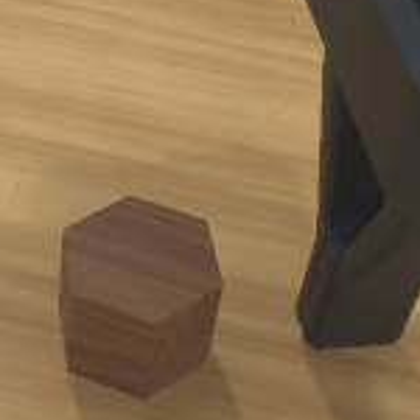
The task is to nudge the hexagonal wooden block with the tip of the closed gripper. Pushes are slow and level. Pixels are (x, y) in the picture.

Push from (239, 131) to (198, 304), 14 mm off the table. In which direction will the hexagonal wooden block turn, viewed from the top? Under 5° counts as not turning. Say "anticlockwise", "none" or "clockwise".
clockwise

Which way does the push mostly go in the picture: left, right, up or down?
down
